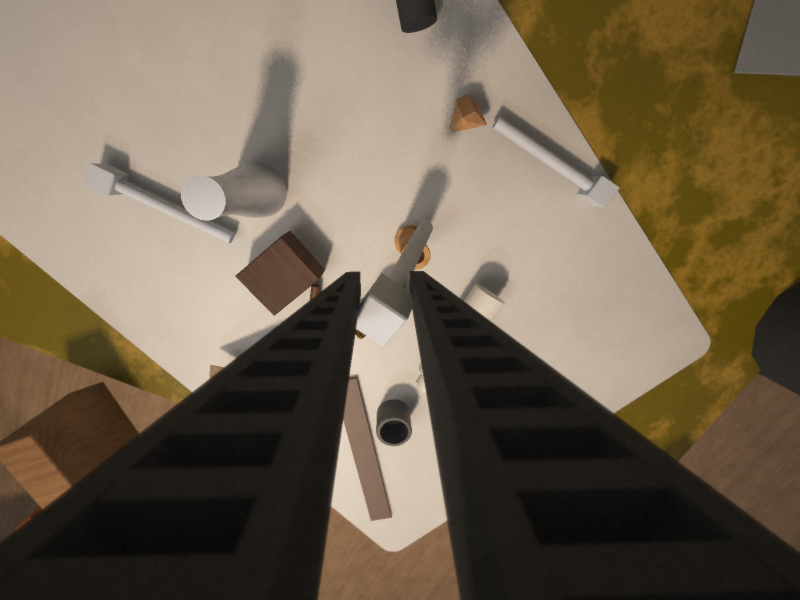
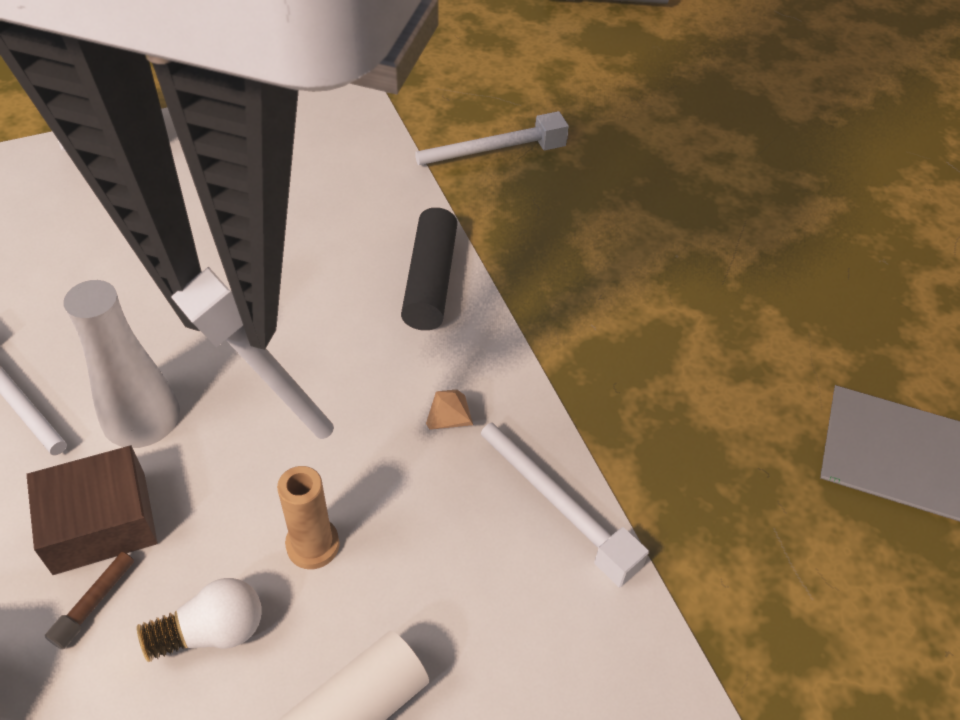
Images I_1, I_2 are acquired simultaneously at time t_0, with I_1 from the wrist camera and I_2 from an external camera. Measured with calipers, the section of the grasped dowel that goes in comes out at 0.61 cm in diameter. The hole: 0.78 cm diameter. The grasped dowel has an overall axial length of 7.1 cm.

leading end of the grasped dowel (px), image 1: (425, 227)
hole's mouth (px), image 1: (416, 255)
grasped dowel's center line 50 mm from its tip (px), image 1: (396, 282)
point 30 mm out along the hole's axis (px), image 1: (422, 273)
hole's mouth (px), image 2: (299, 484)
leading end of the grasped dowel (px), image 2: (324, 429)
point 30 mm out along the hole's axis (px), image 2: (287, 427)
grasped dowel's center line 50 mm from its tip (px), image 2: (243, 340)
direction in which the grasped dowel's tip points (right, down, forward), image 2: [0.28, 0.51, 0.81]
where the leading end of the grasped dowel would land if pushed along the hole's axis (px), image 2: (327, 448)
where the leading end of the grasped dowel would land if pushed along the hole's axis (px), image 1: (422, 224)
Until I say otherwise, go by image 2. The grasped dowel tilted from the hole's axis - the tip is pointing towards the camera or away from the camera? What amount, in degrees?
away, 1°
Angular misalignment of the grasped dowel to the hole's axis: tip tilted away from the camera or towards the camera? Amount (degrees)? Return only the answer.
away, 1°
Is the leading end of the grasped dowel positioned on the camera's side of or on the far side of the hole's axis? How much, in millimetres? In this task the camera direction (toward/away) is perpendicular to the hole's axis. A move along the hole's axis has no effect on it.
far side, 10.3 mm
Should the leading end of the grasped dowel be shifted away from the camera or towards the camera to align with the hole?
towards
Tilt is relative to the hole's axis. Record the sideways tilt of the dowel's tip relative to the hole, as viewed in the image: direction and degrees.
Right, 19°
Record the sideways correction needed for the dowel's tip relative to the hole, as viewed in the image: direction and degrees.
Left, 19°
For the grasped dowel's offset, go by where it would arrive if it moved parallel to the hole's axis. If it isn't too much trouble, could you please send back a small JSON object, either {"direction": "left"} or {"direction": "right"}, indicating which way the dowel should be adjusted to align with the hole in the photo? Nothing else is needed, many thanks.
{"direction": "left"}
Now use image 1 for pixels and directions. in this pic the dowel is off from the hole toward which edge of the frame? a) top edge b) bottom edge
a
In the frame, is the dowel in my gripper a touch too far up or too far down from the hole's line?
up
